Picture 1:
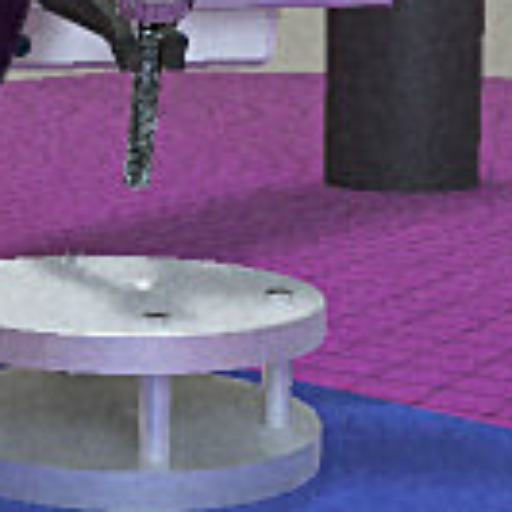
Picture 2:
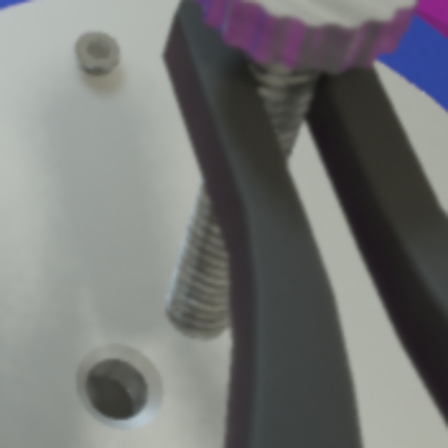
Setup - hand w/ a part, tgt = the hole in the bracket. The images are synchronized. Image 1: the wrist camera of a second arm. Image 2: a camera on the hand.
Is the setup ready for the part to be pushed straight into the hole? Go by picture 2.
Not yet. Swing the part's tail end 17 degrees down in the image, pivoting on its bottom. Shift the part 1.6 mm left and 0.5 mm down in the image. Then guide it straight in.
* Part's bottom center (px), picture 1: [136, 183]
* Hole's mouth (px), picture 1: [143, 285]
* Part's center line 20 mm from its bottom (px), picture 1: [145, 79]
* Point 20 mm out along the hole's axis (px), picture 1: [144, 176]
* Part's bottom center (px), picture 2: [197, 314]
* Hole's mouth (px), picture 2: [119, 386]
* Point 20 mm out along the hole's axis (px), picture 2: [181, 316]
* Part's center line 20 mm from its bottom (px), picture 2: [254, 138]
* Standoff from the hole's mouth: 18.8 mm
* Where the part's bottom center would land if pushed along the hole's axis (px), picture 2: [136, 380]
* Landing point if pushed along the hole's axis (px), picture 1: [134, 285]
